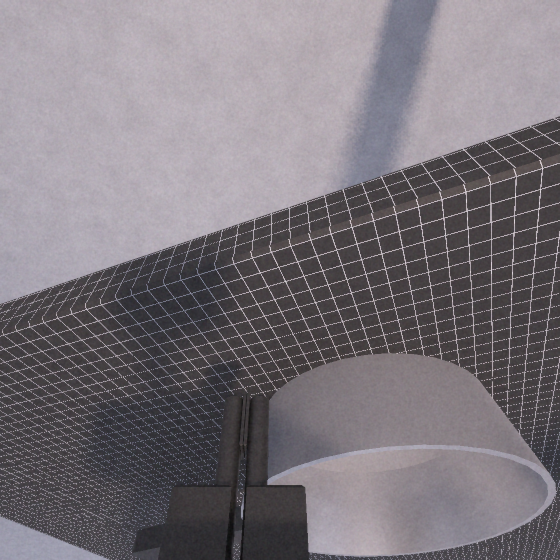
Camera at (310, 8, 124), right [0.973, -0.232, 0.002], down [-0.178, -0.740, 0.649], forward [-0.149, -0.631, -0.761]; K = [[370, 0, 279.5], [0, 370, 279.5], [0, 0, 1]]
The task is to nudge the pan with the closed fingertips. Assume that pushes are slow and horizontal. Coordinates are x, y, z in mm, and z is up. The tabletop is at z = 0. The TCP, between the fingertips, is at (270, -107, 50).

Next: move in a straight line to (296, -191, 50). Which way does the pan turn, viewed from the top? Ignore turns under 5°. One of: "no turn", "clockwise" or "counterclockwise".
no turn

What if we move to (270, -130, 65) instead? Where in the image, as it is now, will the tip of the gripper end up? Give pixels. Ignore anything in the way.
(261, 470)

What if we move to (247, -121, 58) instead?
(198, 446)
